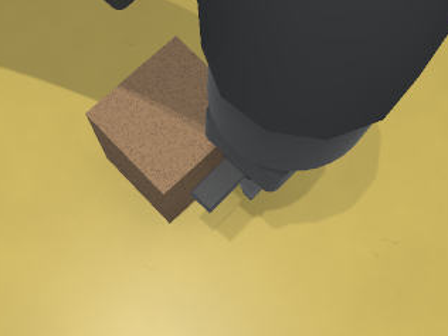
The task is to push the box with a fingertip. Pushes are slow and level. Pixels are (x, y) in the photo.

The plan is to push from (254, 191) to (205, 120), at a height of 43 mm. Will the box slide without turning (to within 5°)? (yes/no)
no
